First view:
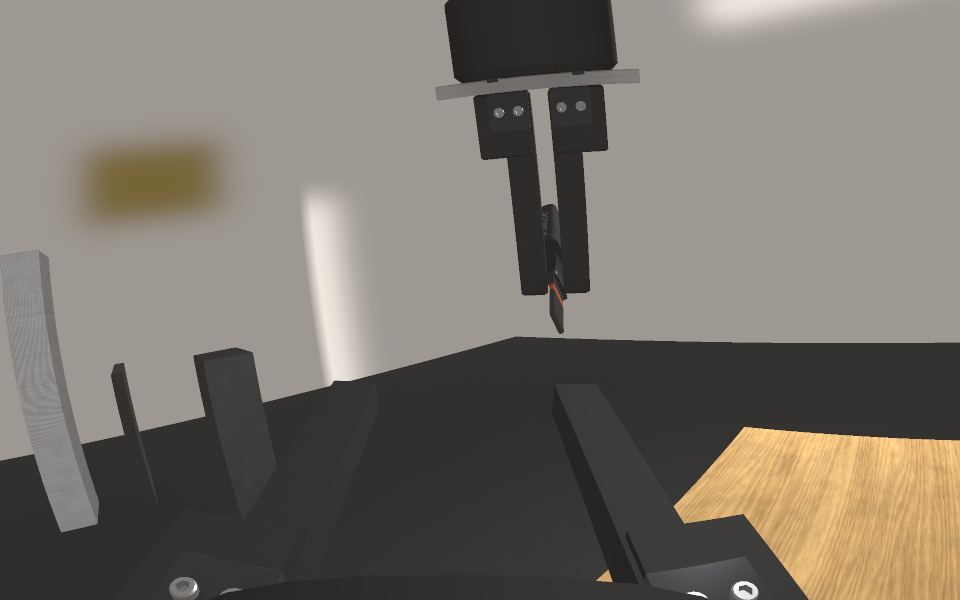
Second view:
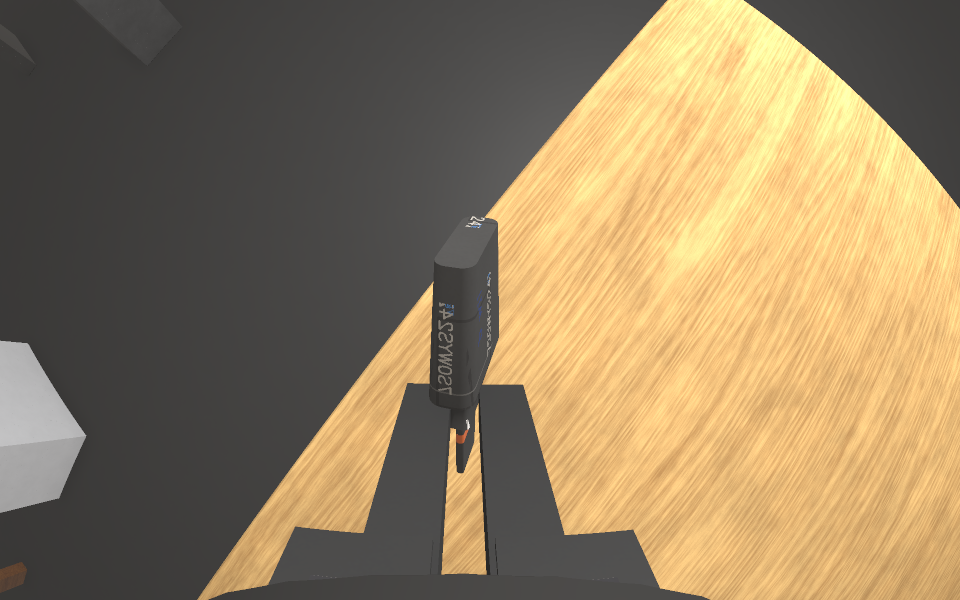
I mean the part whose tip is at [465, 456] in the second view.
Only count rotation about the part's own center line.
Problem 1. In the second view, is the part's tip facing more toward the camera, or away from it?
away
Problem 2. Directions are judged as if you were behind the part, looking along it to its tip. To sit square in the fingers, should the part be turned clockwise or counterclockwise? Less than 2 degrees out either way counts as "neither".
counterclockwise
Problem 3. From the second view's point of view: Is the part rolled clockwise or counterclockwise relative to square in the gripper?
clockwise
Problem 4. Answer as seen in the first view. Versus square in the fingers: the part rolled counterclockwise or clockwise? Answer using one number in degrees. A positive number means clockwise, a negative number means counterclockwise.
-14.8
